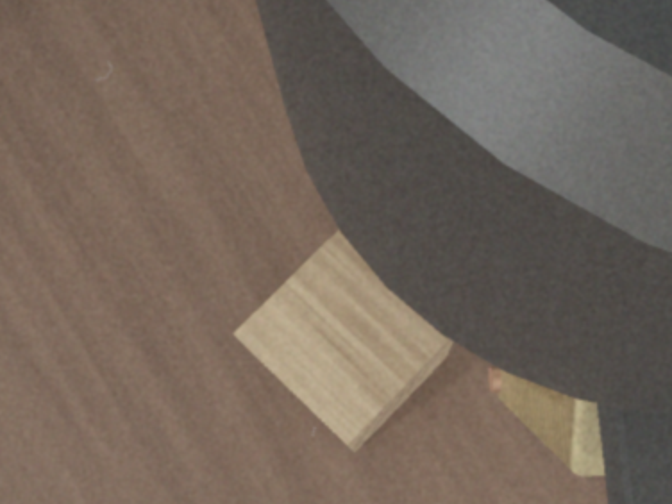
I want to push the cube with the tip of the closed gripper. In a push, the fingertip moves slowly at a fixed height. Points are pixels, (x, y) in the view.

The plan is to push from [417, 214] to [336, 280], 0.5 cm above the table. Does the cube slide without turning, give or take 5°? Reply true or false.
false
